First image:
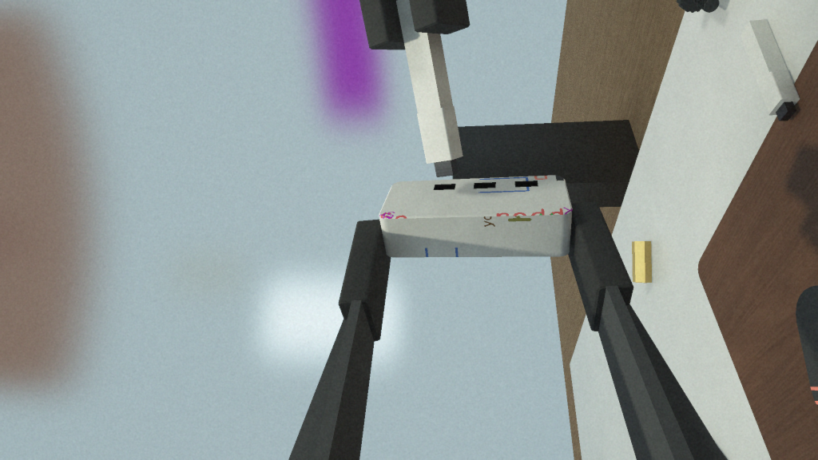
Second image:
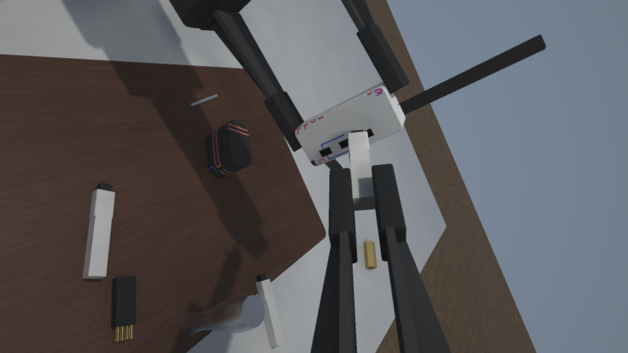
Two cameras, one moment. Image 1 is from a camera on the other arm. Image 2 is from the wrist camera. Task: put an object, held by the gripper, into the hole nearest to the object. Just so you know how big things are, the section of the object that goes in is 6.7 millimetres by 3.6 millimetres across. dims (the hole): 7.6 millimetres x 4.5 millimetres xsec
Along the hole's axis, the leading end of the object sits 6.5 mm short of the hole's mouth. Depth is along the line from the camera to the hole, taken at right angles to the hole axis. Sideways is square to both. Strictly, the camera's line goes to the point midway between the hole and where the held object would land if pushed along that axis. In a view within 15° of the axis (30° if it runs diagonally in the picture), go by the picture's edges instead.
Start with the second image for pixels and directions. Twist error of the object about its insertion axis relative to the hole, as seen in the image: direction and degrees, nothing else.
clockwise 24°
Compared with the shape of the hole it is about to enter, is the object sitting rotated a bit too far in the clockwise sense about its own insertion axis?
Yes
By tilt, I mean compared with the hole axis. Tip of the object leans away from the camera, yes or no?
No
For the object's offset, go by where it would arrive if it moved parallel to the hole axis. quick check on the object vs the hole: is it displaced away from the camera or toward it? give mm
toward the camera, 1 mm
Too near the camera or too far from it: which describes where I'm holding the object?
Too near the camera.
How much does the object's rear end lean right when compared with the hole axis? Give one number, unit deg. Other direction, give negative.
19
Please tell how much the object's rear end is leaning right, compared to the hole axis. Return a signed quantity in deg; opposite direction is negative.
19
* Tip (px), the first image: [447, 175]
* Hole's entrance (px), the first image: [444, 186]
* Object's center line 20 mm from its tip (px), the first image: [436, 116]
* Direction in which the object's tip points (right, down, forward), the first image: [0.20, 0.96, 0.20]
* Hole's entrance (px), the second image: [366, 134]
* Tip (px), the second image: [357, 132]
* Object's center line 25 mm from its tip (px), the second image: [359, 159]
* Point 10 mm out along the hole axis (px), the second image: [362, 140]
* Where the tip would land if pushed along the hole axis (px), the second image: [359, 129]
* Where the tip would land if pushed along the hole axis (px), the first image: [449, 192]
